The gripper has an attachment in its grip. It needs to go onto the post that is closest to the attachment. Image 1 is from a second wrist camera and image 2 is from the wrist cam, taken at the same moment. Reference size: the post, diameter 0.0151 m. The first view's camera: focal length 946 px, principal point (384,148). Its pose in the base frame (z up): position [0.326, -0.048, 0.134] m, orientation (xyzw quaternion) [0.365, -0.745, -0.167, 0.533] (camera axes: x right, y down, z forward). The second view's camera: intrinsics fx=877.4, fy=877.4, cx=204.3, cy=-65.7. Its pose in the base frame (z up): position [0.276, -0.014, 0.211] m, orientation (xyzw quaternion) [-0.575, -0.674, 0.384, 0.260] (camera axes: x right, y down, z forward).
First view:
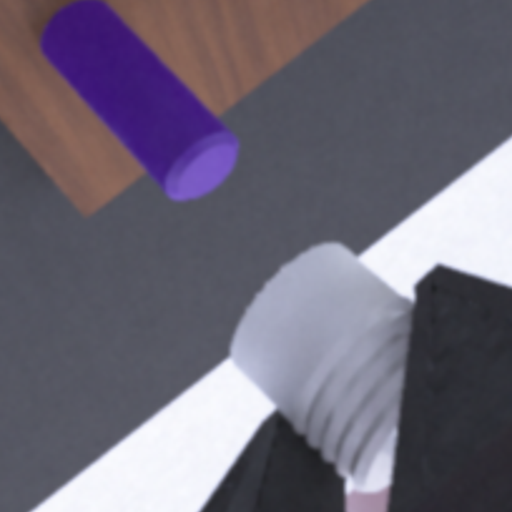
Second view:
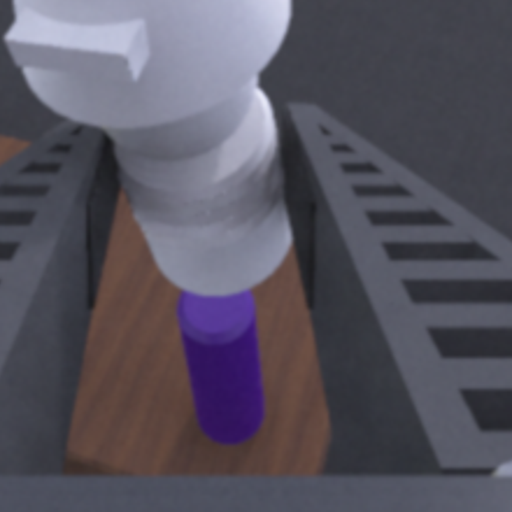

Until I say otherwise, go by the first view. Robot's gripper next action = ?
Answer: Swing the attachment's rear end 5 degrees left and 4 degrees to the far side, pivoting on its leading end. Shift the attachment 5 mm right and 4 mm to the far side. Then slide it straight on.
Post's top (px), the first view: (207,171)
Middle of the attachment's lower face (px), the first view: (290,306)
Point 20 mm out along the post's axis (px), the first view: (281,251)
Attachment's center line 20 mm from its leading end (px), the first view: (384,391)
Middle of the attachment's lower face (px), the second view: (222,228)
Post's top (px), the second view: (214,303)
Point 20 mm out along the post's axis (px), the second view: (205,239)
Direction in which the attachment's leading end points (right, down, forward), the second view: [0.20, 0.77, 0.60]
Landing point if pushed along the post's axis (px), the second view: (234,326)
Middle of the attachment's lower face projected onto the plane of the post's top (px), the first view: (178,182)

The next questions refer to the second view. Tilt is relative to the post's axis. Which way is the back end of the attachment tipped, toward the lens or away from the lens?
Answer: Toward the lens

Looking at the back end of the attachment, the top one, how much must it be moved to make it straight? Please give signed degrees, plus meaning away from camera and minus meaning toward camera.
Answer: +2°
